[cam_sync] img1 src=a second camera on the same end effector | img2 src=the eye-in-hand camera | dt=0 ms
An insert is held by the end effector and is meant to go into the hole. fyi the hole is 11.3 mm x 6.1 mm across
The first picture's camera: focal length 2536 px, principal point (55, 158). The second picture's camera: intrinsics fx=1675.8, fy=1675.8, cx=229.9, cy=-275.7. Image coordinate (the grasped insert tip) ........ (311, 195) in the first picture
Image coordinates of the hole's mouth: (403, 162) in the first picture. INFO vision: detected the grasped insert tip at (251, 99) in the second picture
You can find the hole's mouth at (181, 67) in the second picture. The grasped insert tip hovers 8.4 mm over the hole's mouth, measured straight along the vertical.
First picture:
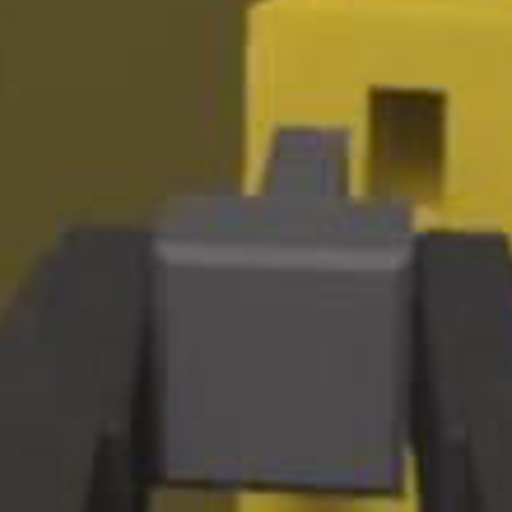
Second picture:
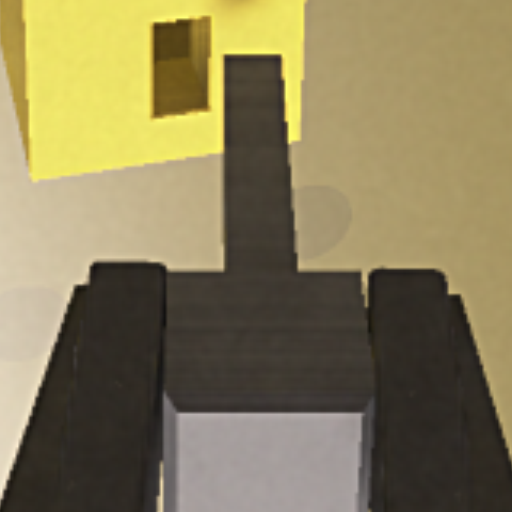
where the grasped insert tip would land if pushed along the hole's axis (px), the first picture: (340, 173)

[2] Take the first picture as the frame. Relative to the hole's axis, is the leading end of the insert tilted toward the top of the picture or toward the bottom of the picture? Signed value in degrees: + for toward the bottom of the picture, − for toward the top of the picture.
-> -0.4
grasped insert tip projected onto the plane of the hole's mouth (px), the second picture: (230, 50)

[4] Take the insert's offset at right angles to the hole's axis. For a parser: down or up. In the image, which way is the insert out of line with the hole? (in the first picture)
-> down

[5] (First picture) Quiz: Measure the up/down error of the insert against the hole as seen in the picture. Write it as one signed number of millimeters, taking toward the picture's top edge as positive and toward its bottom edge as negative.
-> -1.3 mm
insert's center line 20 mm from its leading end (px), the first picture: (299, 263)
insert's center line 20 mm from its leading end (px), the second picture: (257, 239)

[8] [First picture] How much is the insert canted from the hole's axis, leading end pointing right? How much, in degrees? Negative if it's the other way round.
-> -13.6

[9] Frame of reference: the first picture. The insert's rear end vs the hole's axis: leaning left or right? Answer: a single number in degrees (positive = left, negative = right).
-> -13.6
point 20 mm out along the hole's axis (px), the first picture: (335, 218)

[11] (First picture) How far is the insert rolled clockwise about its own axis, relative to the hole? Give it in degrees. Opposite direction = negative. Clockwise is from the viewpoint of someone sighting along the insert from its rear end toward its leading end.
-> 0.0
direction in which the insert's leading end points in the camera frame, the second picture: [-0.01, -0.40, 0.91]
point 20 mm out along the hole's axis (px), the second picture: (230, 194)

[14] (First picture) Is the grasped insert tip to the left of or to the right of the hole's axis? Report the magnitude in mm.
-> 5.1 mm left

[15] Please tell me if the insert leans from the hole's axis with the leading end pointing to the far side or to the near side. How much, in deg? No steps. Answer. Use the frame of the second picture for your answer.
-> 4.8° to the far side
